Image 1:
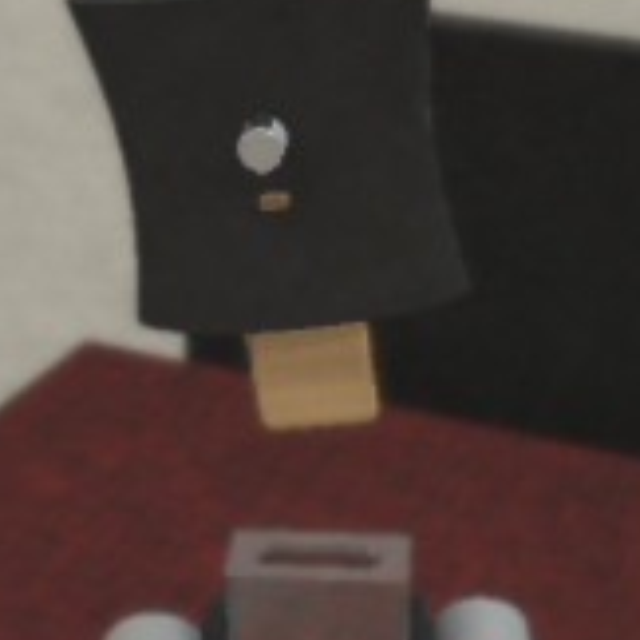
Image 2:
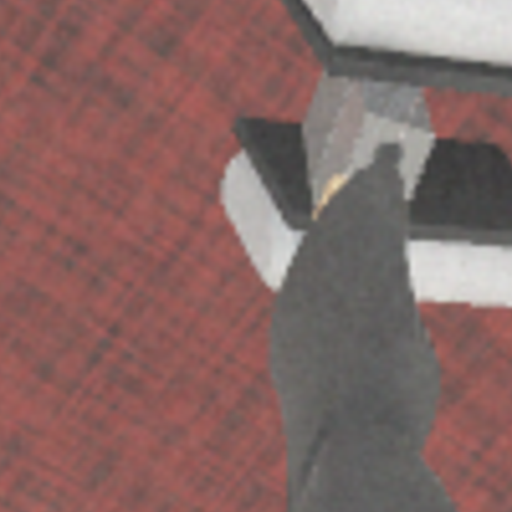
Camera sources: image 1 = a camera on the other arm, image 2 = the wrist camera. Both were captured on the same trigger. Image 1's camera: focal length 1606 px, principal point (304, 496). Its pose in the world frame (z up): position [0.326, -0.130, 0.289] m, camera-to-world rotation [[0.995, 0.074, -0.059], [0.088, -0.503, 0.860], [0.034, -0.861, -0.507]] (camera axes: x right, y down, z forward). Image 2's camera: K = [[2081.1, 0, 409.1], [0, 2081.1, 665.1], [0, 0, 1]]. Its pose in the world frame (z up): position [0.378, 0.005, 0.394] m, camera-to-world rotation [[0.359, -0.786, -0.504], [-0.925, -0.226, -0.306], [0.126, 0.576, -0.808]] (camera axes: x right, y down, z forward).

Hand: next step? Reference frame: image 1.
Swing the held part's rear end 7.8° to the right and 3.1° away from the viewer, pivoting on its tip. Shift the held part 0.0051 m toward the viewer. Then push it straight in.
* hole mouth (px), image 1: (318, 555)
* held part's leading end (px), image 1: (320, 419)
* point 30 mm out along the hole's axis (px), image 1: (314, 122)
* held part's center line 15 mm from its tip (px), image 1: (286, 217)
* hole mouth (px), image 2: (376, 189)
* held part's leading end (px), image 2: (324, 215)
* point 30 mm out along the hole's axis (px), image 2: (412, 367)
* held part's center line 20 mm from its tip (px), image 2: (347, 369)
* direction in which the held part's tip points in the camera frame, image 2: [-0.11, -0.72, 0.69]
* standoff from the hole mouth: 0.0078 m
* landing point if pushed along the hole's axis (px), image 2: (318, 173)
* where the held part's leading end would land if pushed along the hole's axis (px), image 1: (321, 517)
